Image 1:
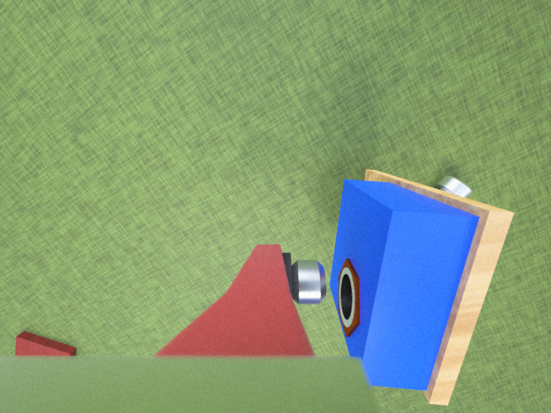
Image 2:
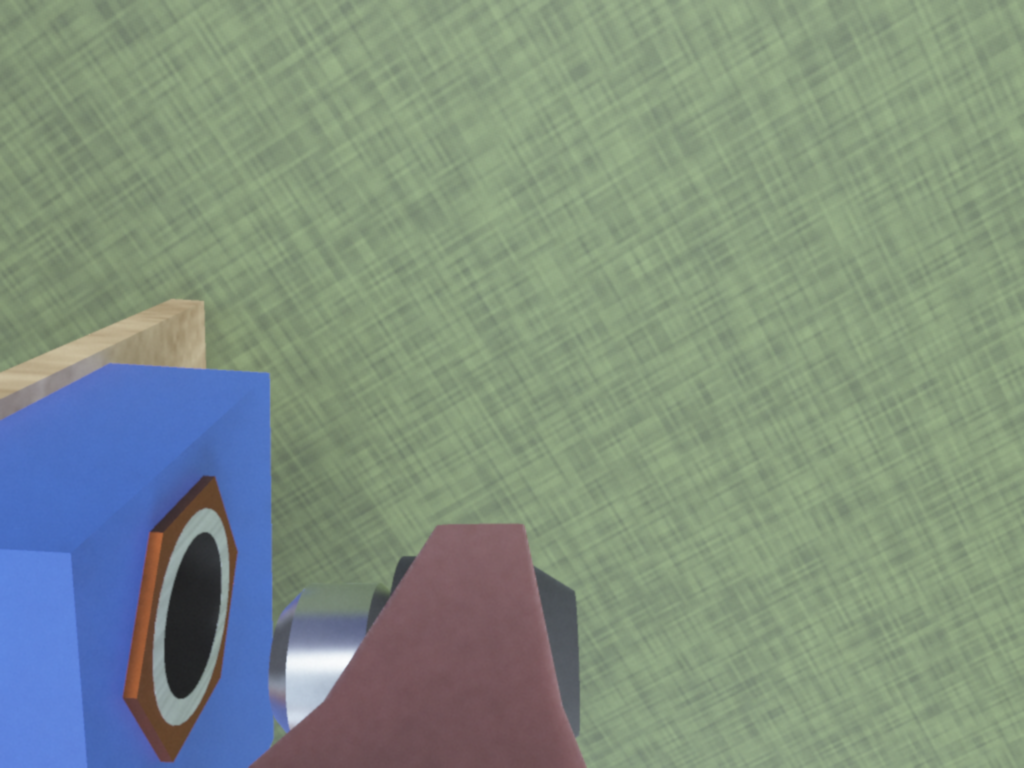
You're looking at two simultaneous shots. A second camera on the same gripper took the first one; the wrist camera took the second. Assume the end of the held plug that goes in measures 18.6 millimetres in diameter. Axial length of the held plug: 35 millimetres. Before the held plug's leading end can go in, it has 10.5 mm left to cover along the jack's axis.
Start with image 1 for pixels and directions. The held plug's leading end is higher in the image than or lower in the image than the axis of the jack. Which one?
higher

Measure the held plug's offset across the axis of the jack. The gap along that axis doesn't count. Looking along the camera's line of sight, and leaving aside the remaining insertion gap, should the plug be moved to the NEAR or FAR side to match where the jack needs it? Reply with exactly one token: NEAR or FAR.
FAR

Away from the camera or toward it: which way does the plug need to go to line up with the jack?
away

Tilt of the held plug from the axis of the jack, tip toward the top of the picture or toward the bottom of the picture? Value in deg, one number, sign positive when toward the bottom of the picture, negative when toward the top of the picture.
-5

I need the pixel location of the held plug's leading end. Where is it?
x=323, y=281

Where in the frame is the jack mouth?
x=346, y=296

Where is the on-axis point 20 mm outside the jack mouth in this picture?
x=300, y=292

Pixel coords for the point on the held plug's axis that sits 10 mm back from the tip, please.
x=300, y=281

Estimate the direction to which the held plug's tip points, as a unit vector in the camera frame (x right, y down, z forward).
[1.00, -0.02, -0.03]

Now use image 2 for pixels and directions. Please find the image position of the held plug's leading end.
x=285, y=663

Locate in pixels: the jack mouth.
x=195, y=613

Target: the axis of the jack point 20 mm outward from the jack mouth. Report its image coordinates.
x=366, y=623

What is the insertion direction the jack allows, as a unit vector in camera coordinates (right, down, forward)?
[-1.00, -0.06, -0.01]

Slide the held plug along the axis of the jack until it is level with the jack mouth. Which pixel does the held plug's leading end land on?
x=197, y=658

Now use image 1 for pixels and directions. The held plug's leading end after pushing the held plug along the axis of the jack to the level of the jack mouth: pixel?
x=347, y=283

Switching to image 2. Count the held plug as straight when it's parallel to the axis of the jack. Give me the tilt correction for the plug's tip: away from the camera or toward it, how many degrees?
Toward the camera, 4°

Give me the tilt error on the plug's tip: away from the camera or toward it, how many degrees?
Away from the camera, 4°
